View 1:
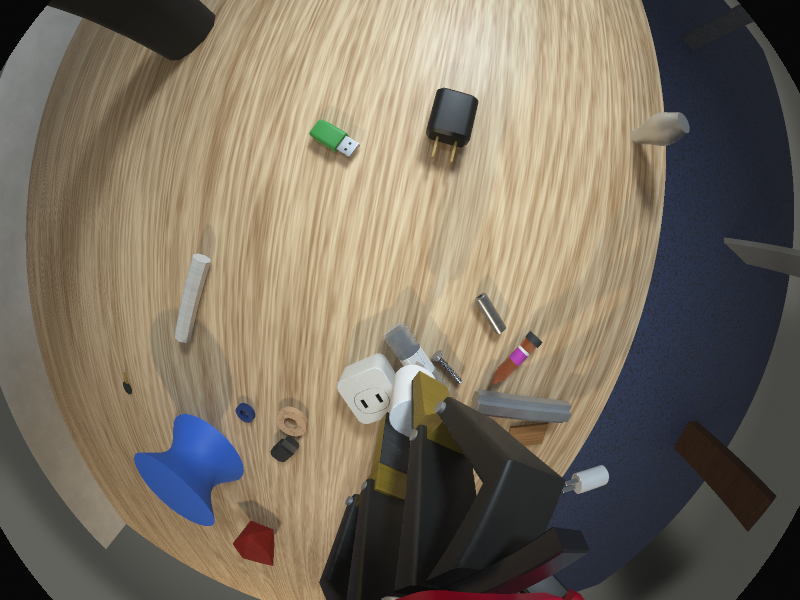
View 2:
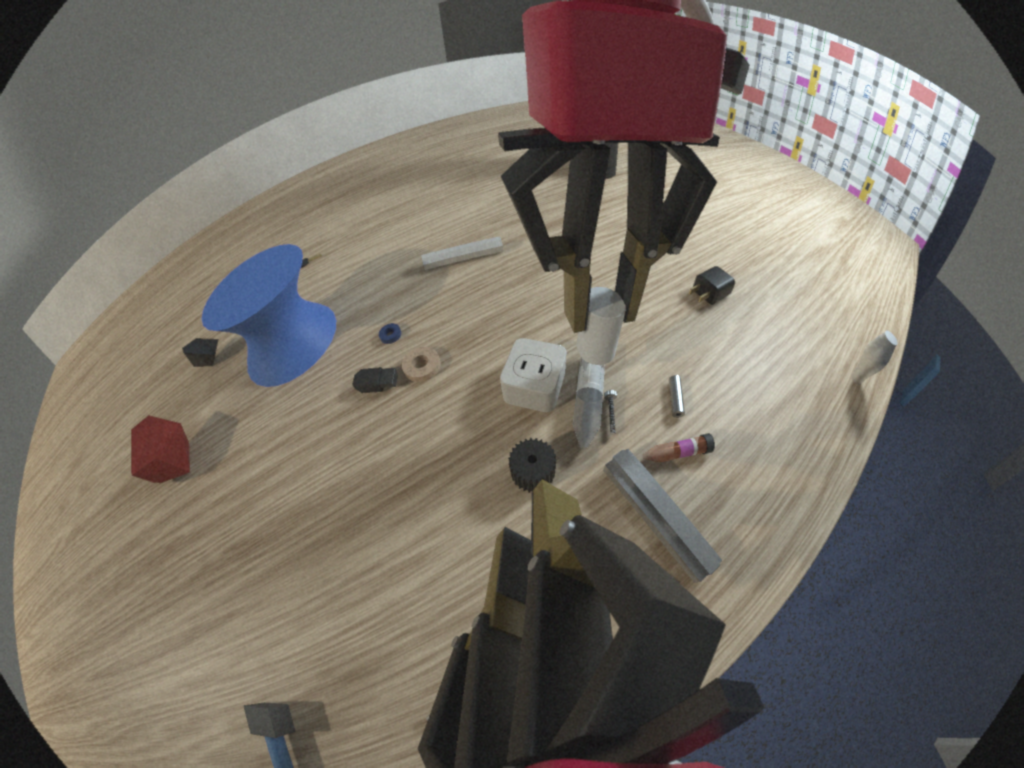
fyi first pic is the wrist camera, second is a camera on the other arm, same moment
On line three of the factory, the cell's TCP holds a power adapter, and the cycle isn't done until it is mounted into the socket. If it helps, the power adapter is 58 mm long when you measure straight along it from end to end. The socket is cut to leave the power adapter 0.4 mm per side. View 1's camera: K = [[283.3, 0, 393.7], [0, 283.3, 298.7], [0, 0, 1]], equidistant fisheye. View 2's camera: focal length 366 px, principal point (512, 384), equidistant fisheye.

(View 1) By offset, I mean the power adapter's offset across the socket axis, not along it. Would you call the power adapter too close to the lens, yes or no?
Yes
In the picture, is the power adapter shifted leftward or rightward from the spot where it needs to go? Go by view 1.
It's shifted rightward.
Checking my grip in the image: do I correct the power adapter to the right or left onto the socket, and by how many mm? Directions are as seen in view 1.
Left, 28 mm
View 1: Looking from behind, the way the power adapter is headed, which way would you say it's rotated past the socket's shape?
Counterclockwise.
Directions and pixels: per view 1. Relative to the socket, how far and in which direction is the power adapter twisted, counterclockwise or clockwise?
It's twisted 30° counterclockwise.
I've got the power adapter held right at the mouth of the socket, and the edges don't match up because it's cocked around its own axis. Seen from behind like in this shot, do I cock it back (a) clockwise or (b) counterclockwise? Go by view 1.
a
